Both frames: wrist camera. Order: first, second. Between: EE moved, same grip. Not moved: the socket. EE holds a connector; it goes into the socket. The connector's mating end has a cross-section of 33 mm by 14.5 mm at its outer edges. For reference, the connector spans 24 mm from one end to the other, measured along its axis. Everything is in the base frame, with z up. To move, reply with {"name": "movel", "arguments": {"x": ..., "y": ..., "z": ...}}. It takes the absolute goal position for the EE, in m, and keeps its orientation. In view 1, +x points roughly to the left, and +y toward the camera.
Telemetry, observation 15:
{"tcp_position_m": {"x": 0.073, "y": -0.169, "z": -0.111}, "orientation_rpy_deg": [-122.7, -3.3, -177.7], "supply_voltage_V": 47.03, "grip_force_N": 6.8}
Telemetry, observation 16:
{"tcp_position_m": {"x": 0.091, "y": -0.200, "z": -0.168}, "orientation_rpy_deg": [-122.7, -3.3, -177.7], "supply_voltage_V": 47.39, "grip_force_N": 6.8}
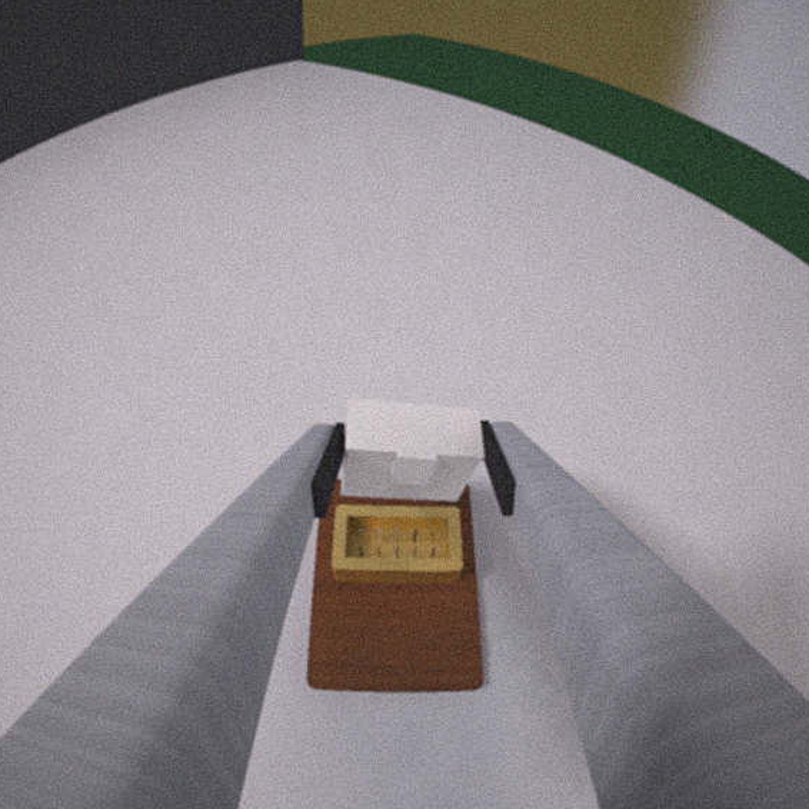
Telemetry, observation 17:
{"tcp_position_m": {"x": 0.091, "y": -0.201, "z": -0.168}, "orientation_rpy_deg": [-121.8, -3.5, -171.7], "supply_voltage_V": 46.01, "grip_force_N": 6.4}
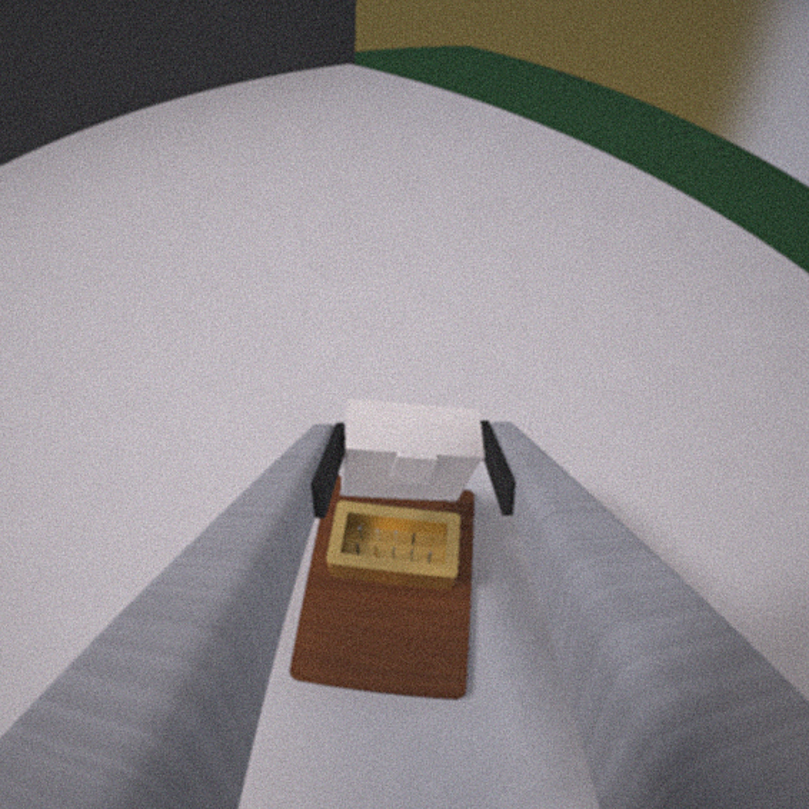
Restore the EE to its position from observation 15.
{"name": "movel", "arguments": {"x": 0.073, "y": -0.169, "z": -0.111}}
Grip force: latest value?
6.4 N
